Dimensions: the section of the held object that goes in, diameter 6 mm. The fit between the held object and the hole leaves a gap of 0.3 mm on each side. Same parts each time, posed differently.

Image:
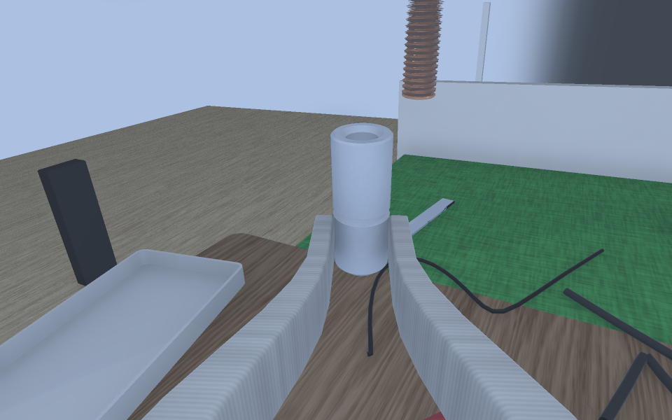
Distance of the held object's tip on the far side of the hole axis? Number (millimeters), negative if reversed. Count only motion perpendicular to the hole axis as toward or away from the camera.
-5
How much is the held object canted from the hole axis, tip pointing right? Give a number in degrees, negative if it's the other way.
0
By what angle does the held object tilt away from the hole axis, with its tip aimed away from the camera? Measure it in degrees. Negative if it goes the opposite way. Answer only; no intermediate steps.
-2
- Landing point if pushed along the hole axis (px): (414, 142)
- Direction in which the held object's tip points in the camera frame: [0.02, 0.87, 0.49]

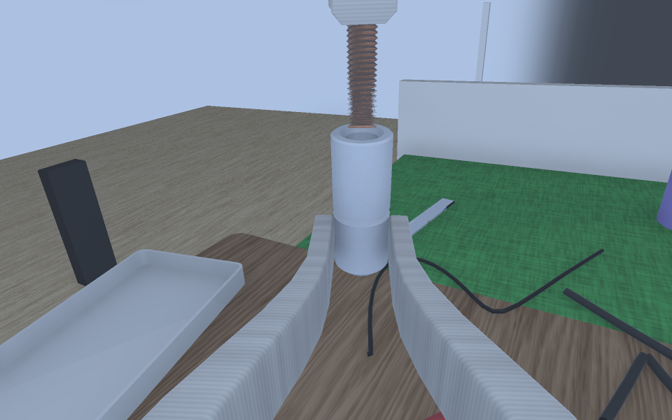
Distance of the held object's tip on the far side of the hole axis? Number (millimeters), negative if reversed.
0
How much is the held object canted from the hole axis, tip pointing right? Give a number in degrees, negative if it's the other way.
0
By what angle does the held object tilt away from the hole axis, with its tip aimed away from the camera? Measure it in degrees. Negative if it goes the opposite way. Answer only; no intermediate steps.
-18
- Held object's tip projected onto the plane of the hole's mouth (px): (361, 132)
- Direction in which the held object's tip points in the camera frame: [0.01, 0.97, 0.22]

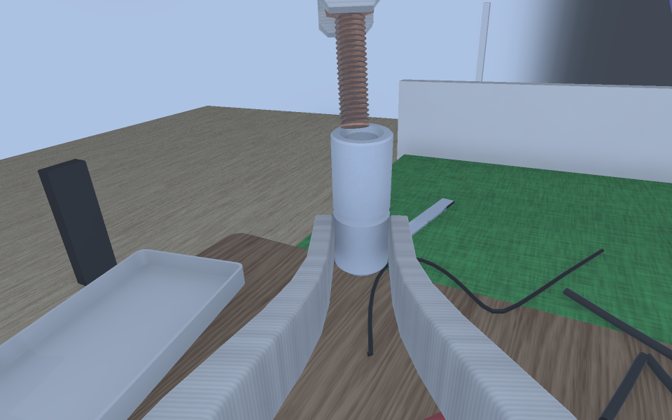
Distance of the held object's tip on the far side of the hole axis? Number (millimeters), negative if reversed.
-1
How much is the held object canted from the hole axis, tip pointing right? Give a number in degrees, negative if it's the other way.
+3
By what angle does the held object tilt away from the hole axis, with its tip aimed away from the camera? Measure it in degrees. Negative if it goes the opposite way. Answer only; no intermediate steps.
-26
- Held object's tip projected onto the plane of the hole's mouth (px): (354, 134)
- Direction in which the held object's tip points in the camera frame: [0.05, 1.00, 0.08]

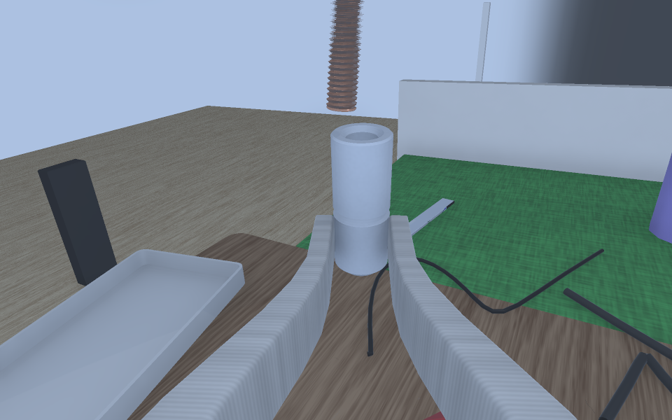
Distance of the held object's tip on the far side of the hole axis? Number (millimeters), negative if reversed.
0
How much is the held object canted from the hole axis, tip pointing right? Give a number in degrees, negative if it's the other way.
-5
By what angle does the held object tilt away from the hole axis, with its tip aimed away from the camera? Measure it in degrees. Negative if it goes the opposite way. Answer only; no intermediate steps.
-5
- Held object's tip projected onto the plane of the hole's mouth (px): (341, 133)
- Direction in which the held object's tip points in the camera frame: [-0.05, 0.90, 0.44]

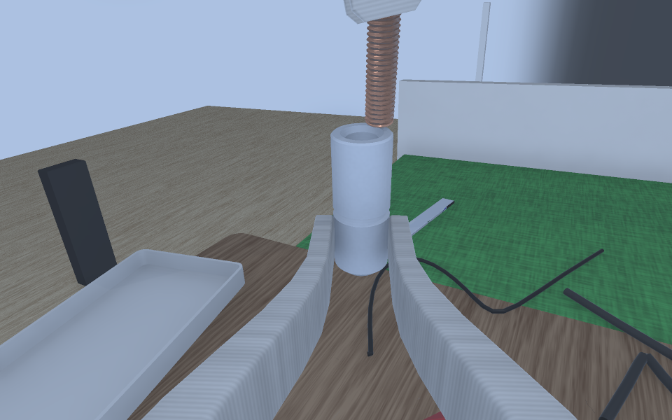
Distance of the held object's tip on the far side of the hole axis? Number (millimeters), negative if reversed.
+3
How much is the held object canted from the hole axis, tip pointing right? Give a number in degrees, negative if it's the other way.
-1
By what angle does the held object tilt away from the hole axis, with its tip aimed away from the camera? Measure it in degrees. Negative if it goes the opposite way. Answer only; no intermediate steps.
+8
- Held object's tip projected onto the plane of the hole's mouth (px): (379, 126)
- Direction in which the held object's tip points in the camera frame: [0.03, 0.77, 0.63]

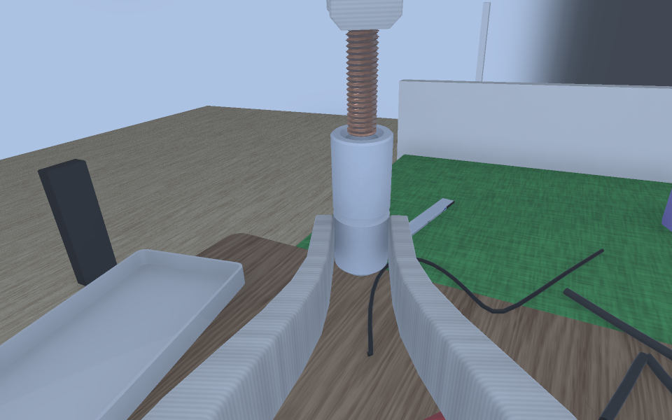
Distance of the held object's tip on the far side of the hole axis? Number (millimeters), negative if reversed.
0
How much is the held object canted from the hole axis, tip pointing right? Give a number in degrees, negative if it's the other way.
0
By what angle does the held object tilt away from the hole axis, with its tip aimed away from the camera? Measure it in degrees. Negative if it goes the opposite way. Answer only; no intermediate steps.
0
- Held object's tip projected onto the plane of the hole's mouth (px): (361, 132)
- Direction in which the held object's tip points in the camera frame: [0.03, 0.86, 0.51]

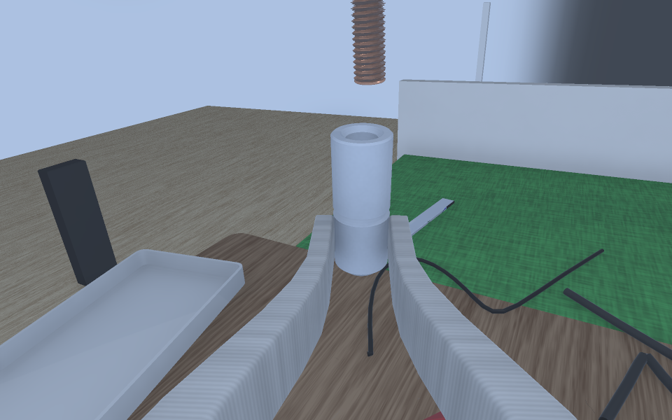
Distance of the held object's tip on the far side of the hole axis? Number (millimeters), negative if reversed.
-1
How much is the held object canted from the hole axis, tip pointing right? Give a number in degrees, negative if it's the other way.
+2
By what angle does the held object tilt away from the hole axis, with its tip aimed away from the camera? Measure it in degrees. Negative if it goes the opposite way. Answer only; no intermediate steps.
0
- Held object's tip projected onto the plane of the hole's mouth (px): (369, 133)
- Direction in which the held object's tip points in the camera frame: [0.07, 0.85, 0.51]

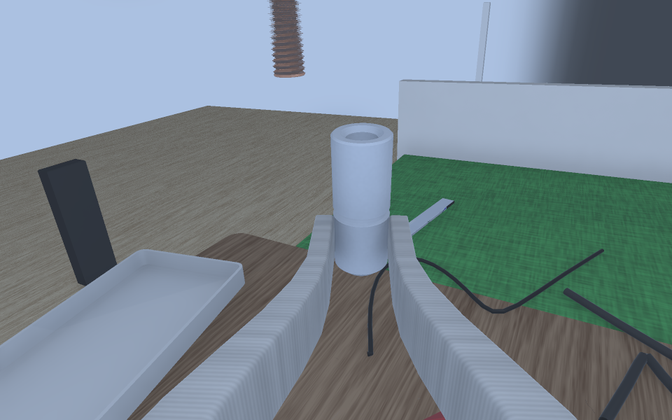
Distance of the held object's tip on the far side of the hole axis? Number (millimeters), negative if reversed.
0
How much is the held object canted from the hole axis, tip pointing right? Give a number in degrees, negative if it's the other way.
0
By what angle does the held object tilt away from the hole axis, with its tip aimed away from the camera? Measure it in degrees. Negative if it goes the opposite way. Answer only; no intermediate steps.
-4
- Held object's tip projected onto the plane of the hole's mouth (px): (294, 135)
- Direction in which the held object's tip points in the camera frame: [0.03, 0.89, 0.45]
